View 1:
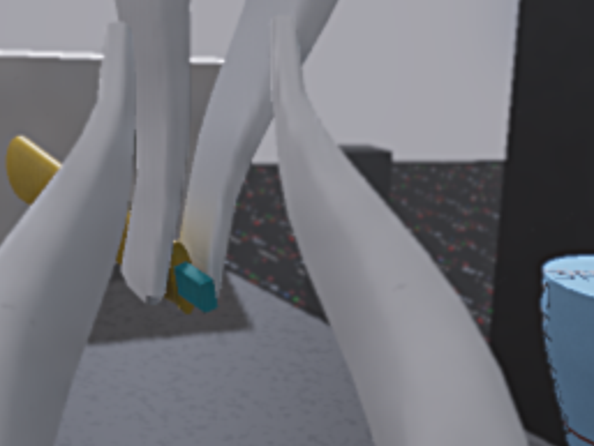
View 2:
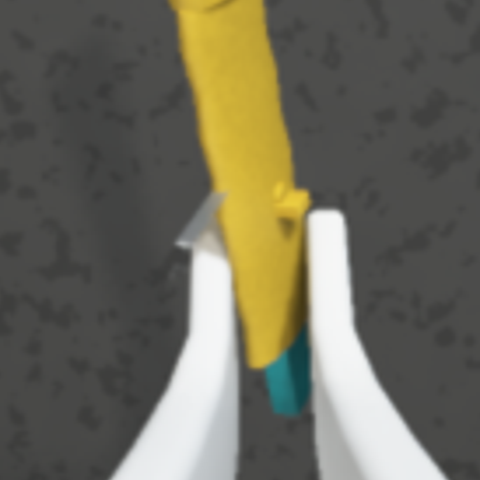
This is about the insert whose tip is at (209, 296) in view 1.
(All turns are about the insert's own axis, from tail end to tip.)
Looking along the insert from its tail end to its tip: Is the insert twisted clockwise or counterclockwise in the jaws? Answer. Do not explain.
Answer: Clockwise
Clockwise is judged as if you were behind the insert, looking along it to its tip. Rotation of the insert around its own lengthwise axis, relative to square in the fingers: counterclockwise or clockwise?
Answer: Clockwise
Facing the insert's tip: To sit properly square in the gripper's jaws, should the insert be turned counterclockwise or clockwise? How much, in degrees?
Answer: 21.9 degrees clockwise
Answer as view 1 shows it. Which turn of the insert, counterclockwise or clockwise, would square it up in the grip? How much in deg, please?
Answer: 21.9 degrees clockwise
